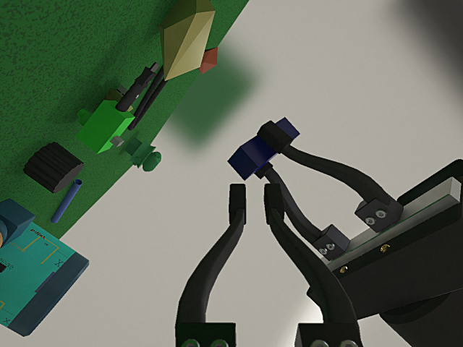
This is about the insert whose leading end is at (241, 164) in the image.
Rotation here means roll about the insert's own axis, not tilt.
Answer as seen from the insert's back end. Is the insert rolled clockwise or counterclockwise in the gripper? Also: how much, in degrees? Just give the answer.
counterclockwise, 8.3°
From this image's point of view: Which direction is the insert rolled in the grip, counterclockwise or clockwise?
clockwise
